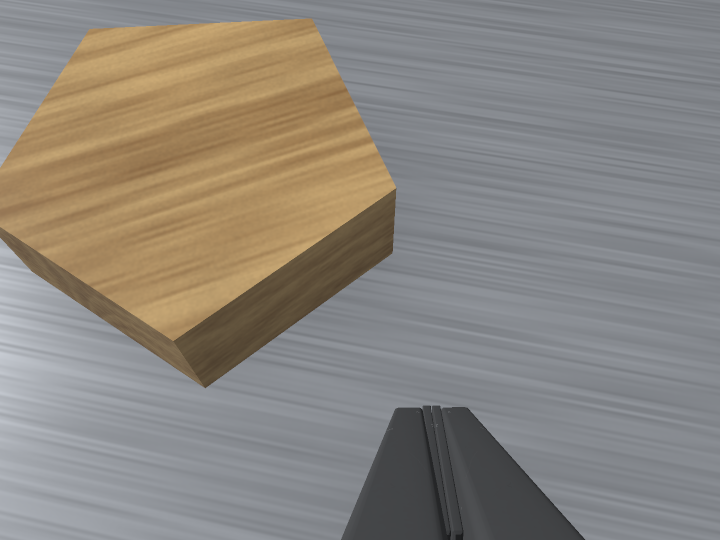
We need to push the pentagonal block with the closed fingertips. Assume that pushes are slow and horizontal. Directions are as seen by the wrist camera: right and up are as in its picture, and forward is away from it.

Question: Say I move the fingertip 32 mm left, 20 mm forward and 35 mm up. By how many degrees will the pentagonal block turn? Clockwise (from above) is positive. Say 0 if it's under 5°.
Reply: 0

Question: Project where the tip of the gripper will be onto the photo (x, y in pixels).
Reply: [251, 235]

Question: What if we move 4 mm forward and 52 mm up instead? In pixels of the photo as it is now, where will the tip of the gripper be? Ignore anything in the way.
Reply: [427, 134]

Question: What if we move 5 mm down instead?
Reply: [429, 476]
